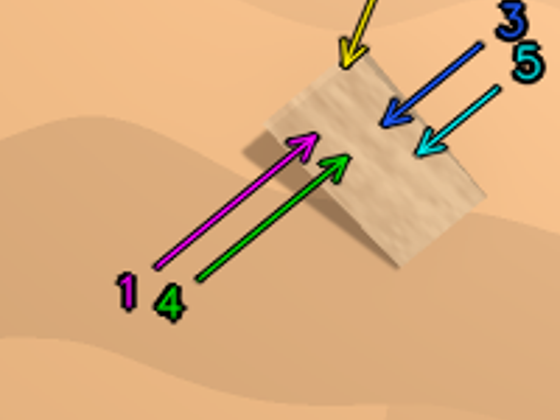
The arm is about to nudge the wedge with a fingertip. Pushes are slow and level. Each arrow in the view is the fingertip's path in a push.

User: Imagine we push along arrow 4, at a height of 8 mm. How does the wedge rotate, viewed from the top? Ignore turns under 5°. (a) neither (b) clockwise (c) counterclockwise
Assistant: a
